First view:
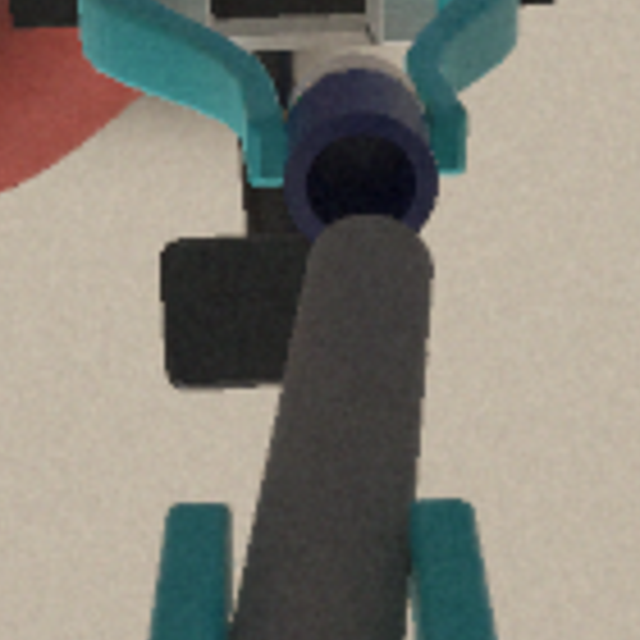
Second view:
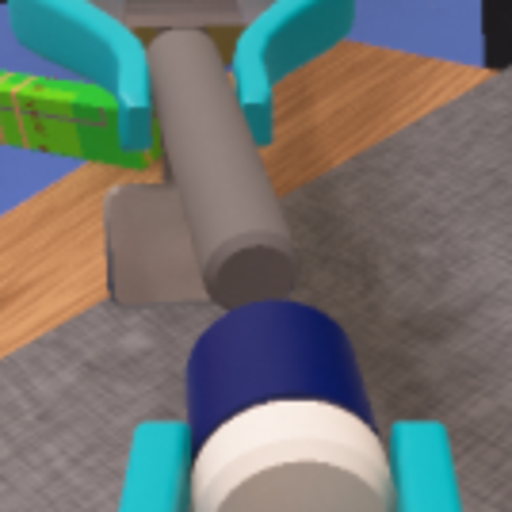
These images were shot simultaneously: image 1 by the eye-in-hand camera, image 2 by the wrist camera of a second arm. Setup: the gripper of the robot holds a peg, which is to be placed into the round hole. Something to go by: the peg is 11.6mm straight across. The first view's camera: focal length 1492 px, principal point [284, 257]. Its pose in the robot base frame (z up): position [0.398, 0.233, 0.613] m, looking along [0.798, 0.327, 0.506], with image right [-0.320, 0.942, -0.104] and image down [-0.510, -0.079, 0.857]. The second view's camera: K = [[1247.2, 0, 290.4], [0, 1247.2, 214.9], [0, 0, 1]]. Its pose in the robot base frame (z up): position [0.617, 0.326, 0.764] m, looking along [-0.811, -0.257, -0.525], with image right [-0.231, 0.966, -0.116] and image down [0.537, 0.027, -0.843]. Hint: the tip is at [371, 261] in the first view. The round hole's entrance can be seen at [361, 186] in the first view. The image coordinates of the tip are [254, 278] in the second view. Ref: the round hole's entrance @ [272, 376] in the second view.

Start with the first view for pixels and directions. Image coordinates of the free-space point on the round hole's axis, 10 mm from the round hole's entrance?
[364, 221]
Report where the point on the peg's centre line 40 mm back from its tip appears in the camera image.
[328, 562]
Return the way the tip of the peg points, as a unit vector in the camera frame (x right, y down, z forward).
[0.13, -0.53, 0.84]
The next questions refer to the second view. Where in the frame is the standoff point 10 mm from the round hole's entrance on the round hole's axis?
[263, 326]
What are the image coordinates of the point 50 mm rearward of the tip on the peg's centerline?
[189, 85]
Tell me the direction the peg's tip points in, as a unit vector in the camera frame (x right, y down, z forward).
[0.22, 0.53, -0.82]
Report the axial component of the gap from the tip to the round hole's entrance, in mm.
23.8 mm
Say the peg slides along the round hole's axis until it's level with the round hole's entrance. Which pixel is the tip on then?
[273, 390]
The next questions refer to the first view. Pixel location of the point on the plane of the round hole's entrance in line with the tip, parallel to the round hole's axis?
[362, 172]
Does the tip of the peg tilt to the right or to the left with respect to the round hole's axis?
right
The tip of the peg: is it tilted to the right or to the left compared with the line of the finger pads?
right
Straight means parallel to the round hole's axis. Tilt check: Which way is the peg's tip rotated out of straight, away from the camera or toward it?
The tip is rotated 8° toward the camera.
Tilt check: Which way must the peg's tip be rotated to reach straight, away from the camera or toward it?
The tip must be rotated 8° away from the camera.
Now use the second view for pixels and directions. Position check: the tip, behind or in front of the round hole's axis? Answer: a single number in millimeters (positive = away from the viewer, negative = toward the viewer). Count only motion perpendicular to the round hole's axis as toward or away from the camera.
1.6
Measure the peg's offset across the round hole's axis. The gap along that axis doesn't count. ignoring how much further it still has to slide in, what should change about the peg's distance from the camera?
make it closer
